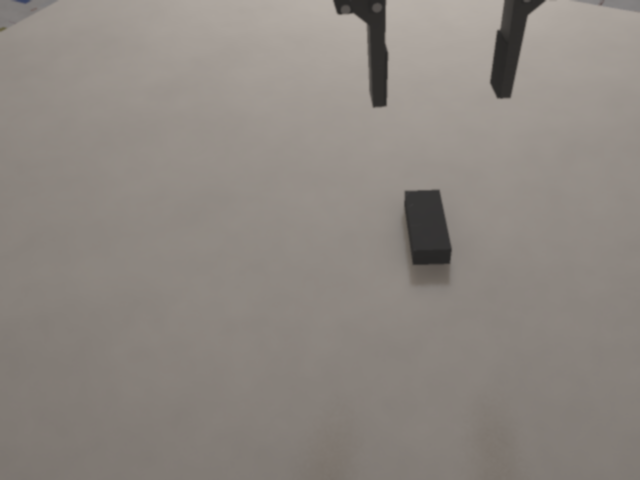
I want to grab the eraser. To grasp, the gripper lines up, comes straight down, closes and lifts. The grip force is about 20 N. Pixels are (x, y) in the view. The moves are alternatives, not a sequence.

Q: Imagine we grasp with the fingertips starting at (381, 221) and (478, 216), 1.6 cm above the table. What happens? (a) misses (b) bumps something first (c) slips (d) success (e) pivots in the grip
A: a

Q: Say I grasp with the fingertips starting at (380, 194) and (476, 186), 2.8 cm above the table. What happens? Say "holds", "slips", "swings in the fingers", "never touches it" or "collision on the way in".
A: never touches it

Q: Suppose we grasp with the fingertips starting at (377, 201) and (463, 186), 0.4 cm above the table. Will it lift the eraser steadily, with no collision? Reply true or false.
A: false

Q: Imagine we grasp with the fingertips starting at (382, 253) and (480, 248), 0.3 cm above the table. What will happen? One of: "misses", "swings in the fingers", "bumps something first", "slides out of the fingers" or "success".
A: success

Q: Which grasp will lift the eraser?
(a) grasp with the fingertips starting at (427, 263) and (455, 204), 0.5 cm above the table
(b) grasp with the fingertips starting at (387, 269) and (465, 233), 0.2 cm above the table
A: (b)

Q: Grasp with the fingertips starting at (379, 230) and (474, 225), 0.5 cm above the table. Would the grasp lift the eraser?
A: Yes

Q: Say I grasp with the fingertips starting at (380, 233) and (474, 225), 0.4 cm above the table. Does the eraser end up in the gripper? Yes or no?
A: Yes

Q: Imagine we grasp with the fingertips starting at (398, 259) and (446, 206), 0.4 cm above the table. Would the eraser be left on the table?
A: Yes.

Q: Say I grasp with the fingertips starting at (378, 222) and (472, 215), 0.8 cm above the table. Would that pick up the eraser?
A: Yes.

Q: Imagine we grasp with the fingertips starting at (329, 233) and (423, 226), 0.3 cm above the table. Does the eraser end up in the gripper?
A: No

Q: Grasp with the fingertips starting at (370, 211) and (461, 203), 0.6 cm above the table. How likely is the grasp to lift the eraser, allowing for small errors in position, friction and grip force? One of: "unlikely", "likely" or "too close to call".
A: likely
